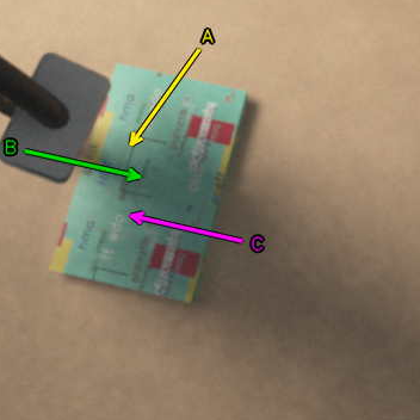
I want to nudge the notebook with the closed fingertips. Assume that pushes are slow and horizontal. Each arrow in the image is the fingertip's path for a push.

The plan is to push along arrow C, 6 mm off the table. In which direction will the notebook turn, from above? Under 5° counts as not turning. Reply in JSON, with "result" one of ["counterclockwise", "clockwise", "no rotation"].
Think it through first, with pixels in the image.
The push goes from (241, 240) to (132, 215).
In the image, it goes mostly left.
The center of mass is at (154, 178).
The push's line passes below the center of mass.
Pushing left, below the center of mass, turns it clockwise.
Answer: {"result": "clockwise"}
